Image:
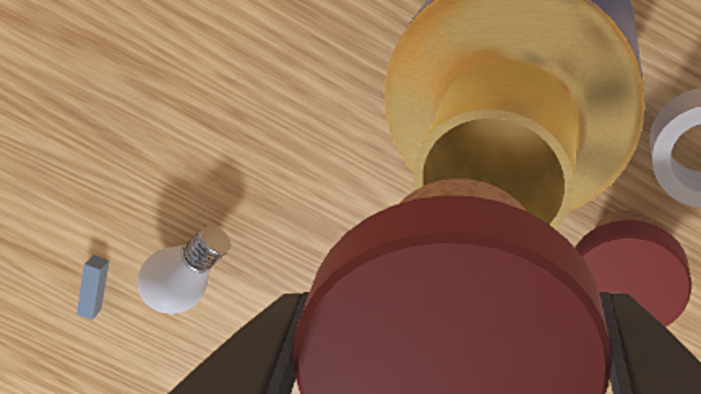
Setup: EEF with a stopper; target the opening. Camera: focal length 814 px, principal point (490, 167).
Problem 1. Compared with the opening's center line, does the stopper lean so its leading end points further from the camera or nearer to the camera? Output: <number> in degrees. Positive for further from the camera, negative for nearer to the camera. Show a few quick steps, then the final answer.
Leading end at (460, 249)
30 mm back along its center line: (452, 364)
If it were straight, that would be at (426, 366)
The difference has a component of 7.0 px nearer to the camera
At about 5.66 px/mm, that's 7.0 / 5.66 = 1.2 mm
Its rear end leans asin(1.2 / 30) = 2° that way, so its leading end points further from the camera
Final answer: 2
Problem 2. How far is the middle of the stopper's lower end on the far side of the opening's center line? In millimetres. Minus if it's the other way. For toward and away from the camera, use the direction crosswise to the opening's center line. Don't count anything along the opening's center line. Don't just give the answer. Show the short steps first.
Leading end at (460, 249), opening at (492, 184)
Gap along the axis ≈ 41.3 mm
Pushed straight in, it lands at (489, 147)
Its miss has a component of 35.2 px nearer to the camera
Scale that way ≈ 4.1 px/mm
Offset = 35.2 / 4.1 = 8.6 mm
Final answer: -8.6
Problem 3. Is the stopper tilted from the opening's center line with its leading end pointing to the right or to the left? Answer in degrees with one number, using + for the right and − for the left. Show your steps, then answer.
Leading end at (460, 249)
30 mm back along its center line: (452, 364)
If it were straight, that would be at (426, 366)
The difference has a component of 24.8 px to the right
At about 7.32 px/mm, that's 24.8 / 7.32 = 3.4 mm
Its rear end leans asin(3.4 / 30) = 7° that way, so its leading end points to the left
Final answer: -7
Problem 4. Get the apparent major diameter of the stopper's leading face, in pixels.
157
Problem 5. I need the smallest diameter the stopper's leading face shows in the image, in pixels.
134
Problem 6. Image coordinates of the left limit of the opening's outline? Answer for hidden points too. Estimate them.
(423, 165)
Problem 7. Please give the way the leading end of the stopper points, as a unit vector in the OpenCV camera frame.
[0.00, -0.43, 0.90]
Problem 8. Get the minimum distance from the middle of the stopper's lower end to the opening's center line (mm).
9.0
